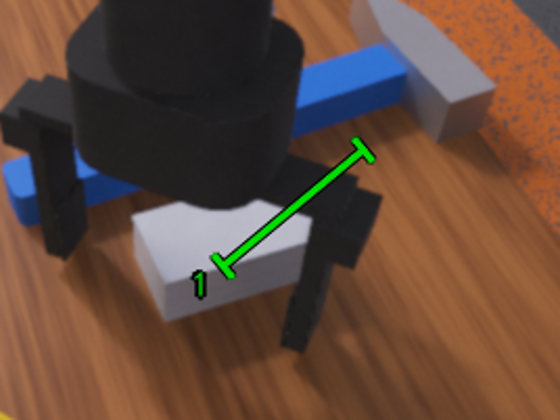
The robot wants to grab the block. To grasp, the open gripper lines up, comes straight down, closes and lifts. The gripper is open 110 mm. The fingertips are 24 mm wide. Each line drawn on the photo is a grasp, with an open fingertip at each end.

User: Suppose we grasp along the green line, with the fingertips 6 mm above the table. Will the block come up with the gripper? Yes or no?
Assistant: No
